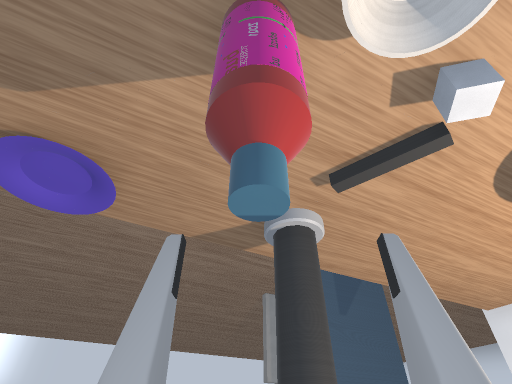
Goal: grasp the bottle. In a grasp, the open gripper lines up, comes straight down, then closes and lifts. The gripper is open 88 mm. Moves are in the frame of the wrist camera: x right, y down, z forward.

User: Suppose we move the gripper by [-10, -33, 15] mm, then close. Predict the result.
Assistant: It's held firmly, and lifts cleanly.

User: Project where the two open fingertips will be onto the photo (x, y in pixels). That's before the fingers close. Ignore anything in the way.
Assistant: [172, 168] and [347, 167]
